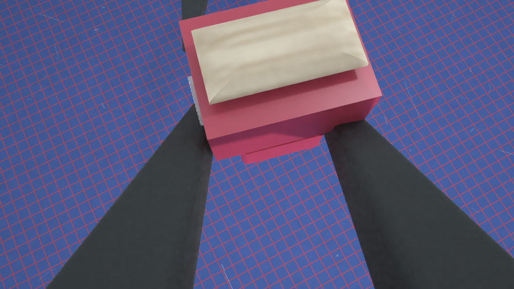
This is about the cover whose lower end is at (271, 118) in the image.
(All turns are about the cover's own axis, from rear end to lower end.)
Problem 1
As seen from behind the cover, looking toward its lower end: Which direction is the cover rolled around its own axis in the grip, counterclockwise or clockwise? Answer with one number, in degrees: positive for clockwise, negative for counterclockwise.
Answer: -13.4
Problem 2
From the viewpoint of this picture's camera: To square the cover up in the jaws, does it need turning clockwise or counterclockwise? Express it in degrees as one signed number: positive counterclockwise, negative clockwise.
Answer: -13.4
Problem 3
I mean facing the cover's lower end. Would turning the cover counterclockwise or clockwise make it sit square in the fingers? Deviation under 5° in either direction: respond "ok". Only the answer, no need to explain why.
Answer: Counterclockwise
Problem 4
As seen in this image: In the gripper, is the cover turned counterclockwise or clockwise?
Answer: Counterclockwise
